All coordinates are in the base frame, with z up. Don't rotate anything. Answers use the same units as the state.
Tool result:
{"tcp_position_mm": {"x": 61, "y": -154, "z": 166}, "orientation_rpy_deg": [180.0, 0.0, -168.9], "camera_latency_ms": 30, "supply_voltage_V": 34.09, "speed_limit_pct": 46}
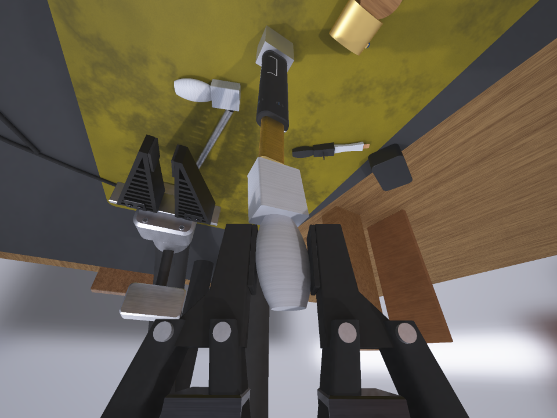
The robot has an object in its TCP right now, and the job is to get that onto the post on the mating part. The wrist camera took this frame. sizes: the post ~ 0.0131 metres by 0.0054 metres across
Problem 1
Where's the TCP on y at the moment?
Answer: -154 mm

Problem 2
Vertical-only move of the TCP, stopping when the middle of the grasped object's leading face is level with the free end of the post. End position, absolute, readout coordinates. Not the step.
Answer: {"x": 61, "y": -154, "z": 158}

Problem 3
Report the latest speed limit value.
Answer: 46%
